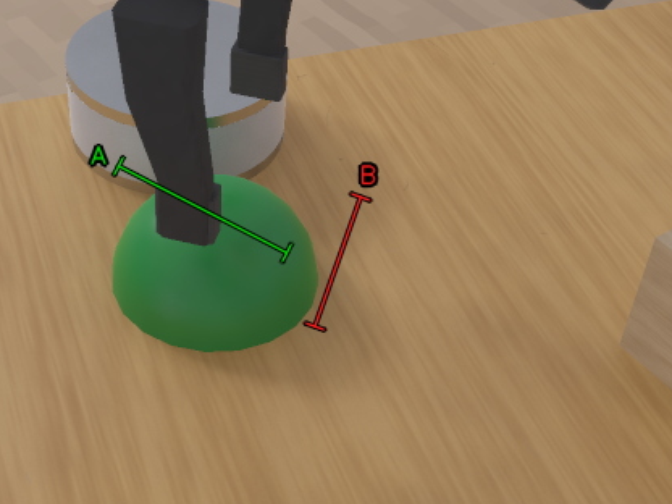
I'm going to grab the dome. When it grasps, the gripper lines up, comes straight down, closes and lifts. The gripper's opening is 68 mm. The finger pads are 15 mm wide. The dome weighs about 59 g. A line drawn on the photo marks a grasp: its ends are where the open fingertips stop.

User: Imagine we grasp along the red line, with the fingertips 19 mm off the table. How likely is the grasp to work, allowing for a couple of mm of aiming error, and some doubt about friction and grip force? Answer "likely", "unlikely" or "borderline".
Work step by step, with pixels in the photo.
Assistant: Open fingertips: [314, 326] and [360, 197]
Way in: clear.
Between the pads: nothing. They close 5 mm to the side of it.
Answer: unlikely
